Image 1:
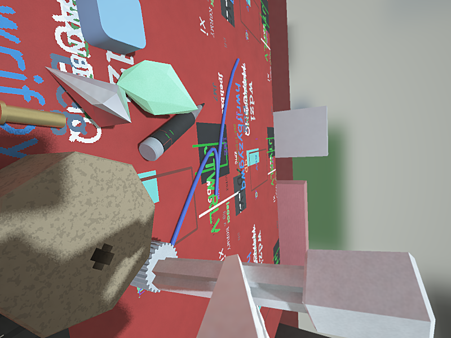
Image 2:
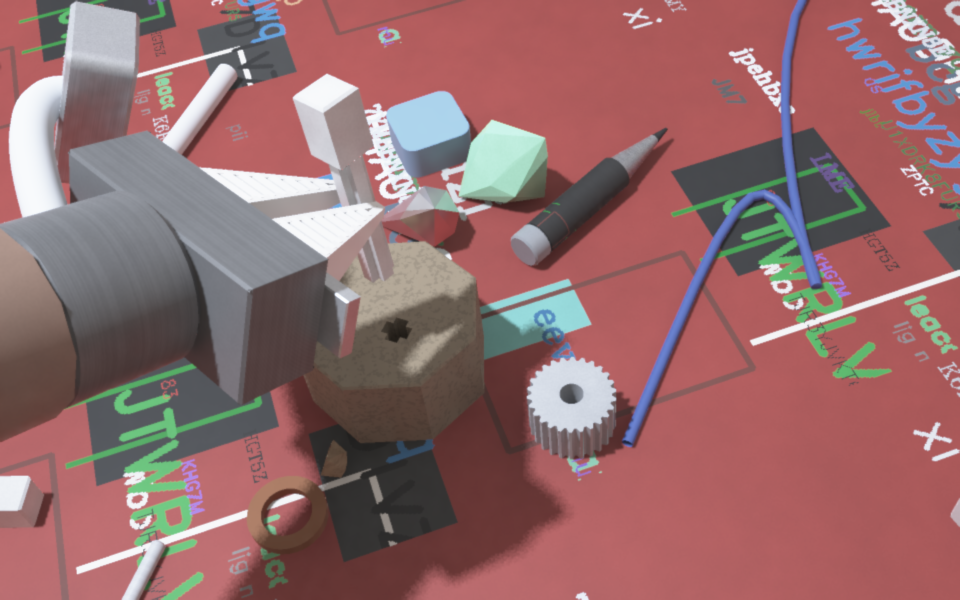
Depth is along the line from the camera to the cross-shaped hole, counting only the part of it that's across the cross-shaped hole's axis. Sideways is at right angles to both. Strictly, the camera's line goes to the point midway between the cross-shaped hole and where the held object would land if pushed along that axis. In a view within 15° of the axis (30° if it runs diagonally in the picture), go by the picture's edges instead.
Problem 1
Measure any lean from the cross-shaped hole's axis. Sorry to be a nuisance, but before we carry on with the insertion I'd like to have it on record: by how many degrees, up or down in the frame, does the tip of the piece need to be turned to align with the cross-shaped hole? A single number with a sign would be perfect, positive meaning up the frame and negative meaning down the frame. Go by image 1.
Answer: +5.1°
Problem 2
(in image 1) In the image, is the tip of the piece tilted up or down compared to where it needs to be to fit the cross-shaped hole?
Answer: down
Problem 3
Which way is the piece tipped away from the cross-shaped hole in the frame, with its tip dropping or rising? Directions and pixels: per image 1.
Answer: dropping
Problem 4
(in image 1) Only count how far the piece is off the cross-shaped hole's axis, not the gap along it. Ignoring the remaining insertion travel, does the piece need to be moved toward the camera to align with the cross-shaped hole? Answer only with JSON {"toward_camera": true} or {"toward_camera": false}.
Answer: {"toward_camera": false}
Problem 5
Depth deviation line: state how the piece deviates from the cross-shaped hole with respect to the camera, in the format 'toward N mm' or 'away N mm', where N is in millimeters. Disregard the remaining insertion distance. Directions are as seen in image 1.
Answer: toward 1 mm
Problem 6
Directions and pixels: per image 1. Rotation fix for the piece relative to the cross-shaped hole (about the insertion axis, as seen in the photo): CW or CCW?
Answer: CCW
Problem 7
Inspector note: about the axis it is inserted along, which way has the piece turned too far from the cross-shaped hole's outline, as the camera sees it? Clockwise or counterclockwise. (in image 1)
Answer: clockwise
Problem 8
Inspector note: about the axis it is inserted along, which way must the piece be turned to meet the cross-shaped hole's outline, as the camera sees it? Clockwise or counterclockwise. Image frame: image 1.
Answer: counterclockwise
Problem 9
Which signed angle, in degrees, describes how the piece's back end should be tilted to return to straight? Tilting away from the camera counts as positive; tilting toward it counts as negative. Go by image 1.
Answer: +5.9°
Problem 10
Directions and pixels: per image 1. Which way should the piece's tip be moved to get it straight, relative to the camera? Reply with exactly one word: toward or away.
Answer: toward
